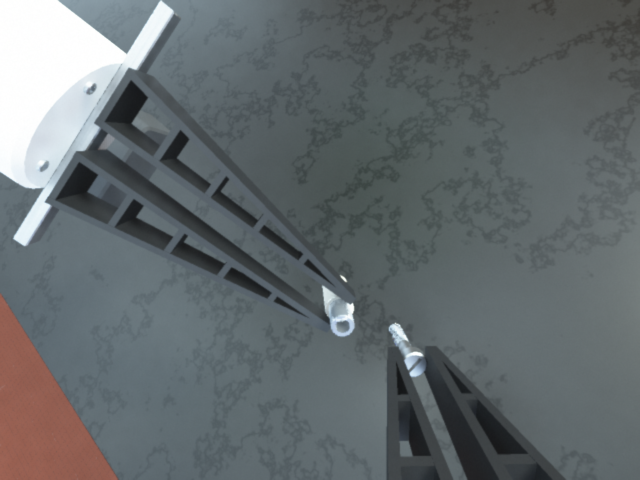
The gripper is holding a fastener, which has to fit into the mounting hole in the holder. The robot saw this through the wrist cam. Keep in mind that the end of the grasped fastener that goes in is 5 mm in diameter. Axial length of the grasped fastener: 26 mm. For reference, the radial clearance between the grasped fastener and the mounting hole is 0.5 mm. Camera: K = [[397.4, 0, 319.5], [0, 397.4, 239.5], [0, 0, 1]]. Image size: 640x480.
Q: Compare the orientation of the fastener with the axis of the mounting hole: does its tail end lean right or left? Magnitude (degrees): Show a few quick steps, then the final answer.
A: Tip at [394, 328]
20 mm back along its center line: [409, 355]
If it were straight, that would be at [407, 355]
The difference has a component of 2.0 px right
At about 2.82 px/mm, that's 2.0 / 2.82 = 0.7 mm
Its tail end leans asin(0.7 / 20) = 2° that way, so its tip points left
Final answer: 2° right
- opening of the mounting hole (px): [342, 326]
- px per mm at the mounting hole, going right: 2.4
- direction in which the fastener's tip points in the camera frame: [-0.08, -0.27, 0.96]
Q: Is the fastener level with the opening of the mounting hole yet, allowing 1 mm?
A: no
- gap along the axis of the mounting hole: 4.5 mm
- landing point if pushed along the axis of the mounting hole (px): [392, 323]
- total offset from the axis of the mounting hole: 20.7 mm
